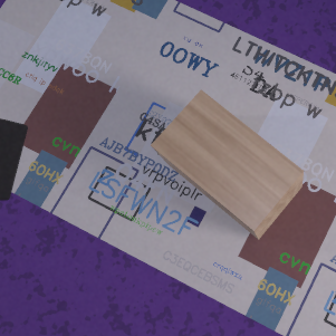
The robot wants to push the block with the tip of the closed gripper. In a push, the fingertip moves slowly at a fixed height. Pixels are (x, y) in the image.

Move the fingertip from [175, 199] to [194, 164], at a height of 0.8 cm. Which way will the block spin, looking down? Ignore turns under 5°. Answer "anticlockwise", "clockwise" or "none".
clockwise
